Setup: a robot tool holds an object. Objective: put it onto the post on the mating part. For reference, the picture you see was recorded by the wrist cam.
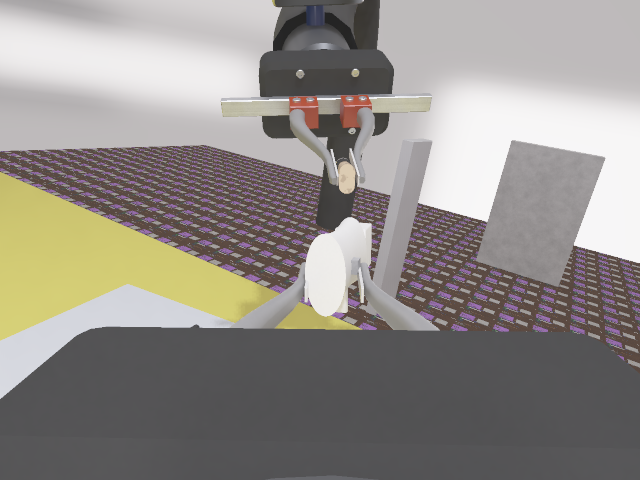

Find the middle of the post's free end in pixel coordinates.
(347, 179)

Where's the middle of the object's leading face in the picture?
(357, 243)

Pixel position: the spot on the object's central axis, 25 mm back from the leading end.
(345, 254)

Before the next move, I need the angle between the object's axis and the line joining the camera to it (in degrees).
15.2

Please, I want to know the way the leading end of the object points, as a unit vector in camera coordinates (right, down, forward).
[0.27, -0.18, 0.95]

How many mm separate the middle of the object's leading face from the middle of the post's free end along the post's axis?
Hard to tell when looking along the axis: roughly 0 to 13 mm. A side view would help.

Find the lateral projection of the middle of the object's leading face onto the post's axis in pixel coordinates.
(347, 179)

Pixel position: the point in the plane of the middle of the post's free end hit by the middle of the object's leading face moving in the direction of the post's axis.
(356, 241)

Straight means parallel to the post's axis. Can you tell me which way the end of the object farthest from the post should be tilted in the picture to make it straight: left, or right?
Right

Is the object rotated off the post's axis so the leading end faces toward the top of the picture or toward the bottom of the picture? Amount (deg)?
0.8° down

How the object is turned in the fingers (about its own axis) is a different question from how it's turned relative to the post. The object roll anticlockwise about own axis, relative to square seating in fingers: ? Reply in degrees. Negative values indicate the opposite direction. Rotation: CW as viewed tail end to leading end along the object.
-0.1

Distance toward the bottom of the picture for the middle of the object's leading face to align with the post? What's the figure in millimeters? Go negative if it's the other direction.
-29.1

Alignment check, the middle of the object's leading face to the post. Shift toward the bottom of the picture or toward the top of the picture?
up
